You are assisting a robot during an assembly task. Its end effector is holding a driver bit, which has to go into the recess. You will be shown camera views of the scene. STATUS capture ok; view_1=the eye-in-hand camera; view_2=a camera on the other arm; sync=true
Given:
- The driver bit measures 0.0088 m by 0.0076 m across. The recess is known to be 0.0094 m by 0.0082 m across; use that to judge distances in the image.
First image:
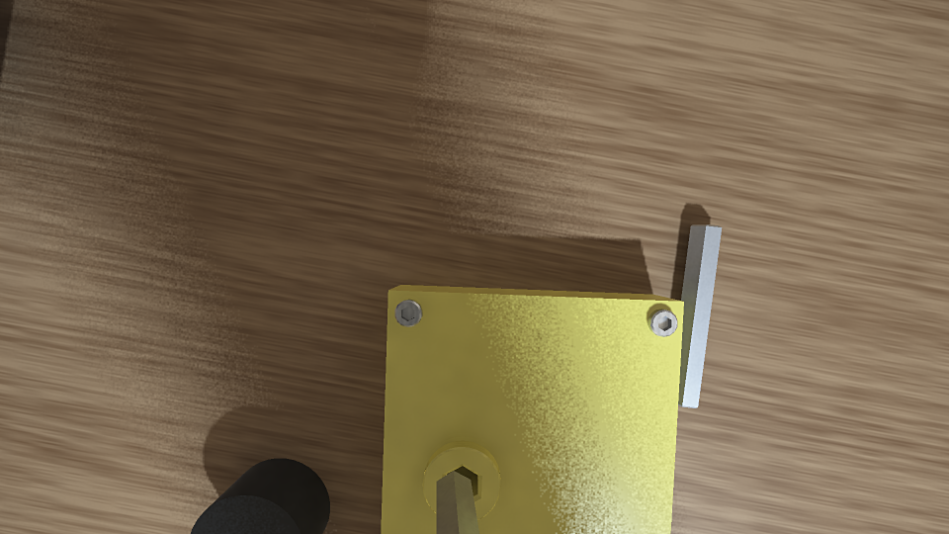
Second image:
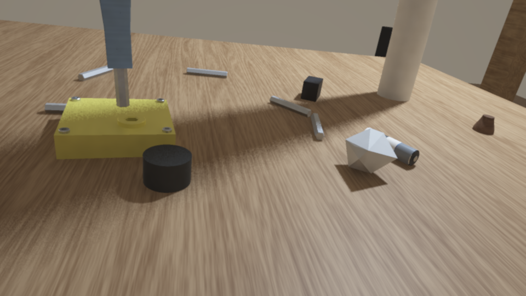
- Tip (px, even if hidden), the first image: (453, 489)
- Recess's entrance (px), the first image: (461, 486)
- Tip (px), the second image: (123, 106)
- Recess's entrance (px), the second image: (131, 118)
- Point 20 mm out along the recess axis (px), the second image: (131, 92)
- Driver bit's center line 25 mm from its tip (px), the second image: (120, 70)
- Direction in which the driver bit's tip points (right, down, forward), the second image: [-0.05, 0.93, 0.35]
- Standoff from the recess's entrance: 10.2 mm
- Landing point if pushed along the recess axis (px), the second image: (123, 119)
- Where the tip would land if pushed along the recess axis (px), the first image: (455, 464)
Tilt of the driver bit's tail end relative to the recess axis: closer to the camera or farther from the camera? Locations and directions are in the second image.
Farther
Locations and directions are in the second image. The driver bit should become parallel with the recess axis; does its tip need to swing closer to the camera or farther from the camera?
Farther
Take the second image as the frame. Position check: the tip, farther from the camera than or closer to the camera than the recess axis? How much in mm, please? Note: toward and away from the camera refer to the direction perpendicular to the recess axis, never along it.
Closer, 1.7 mm
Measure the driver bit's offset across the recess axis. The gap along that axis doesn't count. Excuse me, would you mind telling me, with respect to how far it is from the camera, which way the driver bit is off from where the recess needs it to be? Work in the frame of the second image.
Too near the camera
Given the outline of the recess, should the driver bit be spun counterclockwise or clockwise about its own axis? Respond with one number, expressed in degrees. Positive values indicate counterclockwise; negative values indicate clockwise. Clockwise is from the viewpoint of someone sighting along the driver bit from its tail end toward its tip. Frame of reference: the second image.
-2
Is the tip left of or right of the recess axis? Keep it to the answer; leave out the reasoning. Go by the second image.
Left
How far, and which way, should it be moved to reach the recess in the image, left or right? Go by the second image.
5.4 mm right
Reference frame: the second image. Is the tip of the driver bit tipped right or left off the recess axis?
Right
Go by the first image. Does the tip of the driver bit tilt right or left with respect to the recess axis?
Left
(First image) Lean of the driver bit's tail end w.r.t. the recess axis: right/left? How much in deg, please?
Right, 5°
